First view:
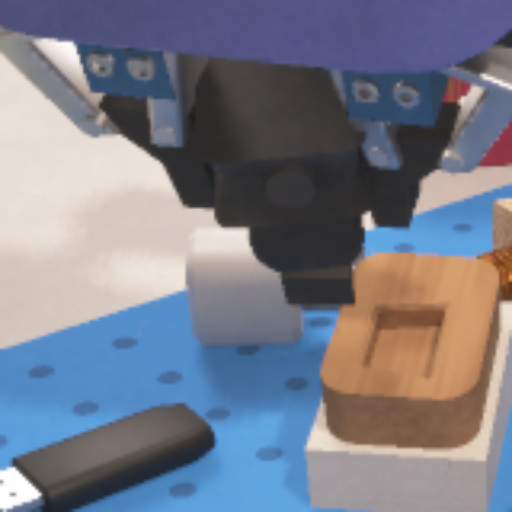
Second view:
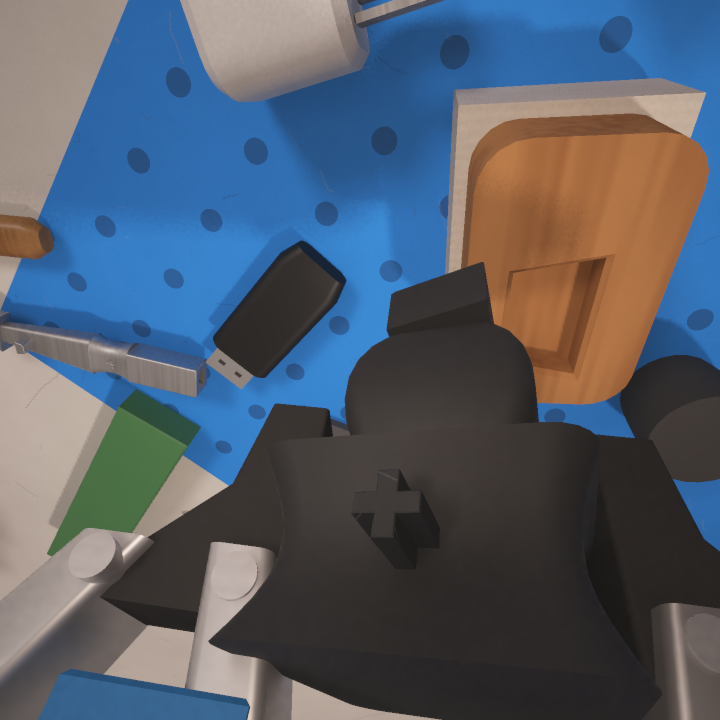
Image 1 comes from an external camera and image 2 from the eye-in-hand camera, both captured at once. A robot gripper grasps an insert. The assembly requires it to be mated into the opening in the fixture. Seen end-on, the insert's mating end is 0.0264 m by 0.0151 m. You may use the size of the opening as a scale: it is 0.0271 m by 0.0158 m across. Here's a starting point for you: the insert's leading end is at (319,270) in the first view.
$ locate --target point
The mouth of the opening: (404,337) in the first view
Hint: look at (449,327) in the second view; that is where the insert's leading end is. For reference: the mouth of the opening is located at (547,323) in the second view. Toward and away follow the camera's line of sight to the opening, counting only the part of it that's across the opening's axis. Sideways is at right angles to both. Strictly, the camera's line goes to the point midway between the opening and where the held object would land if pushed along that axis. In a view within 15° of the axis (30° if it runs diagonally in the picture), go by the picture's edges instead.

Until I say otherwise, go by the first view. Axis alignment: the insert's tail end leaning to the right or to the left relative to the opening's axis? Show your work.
Tip at (319,270)
50 mm back along its center line: (281,101)
If it were straight, that would be at (295,77)
The difference has a component of 15.7 px to the left
At about 4.98 px/mm, that's 15.7 / 4.98 = 3.2 mm
Its tail end leans asin(3.2 / 50) = 4° that way, so its tip points to the right
Answer: Left
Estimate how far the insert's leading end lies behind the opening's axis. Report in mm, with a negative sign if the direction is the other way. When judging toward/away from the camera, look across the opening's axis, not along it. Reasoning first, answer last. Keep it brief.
The first view: tip at (319,270), opening at (404,337)
The second view: tip at (449,327), opening at (547,323)
Let g be the gap along the axis, d the offset away from the first view's camera, and s the offset to the right in the first view
s ≈ -17.6 mm
In the first view it looks 16.7 mm out along the axis: 0.79 g + 0.61 d + 0.02 s = 16.7
In the second view it looks -4.7 mm out along the axis: 0.58 g - 0.8 d + 0.15 s = -4.7
Solving: g = 12.6 mm, d = 11.7 mm
Answer: 11.7
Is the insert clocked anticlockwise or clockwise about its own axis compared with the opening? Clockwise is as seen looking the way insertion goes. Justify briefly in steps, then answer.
Across its tip, its midline runs from (287,274) to (351,267)
Matched to the opening, that would run from (288,269) to (350,272)
So it's rolled about 14° anticlockwise
Answer: Anticlockwise
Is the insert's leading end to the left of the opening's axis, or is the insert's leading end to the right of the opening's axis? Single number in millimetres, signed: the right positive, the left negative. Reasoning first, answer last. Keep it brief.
Tip at (319,270), opening at (404,337)
Gap along the axis ≈ 12.5 mm
Pushed straight in, it lands at (324,313)
Its miss has a component of 76.5 px to the left
Scale that way ≈ 4.34 px/mm
Offset = 76.5 / 4.34 = 17.6 mm
Answer: -17.6
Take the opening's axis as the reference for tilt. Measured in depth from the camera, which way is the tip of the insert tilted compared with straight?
Away from the camera
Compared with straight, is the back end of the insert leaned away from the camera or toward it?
Toward the camera
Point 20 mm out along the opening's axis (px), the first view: (398,267)
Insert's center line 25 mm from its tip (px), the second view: (448,452)
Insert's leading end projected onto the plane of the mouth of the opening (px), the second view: (447,291)
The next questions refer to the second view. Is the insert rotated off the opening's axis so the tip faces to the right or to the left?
Right
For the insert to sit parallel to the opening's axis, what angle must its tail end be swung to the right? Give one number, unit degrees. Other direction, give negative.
4
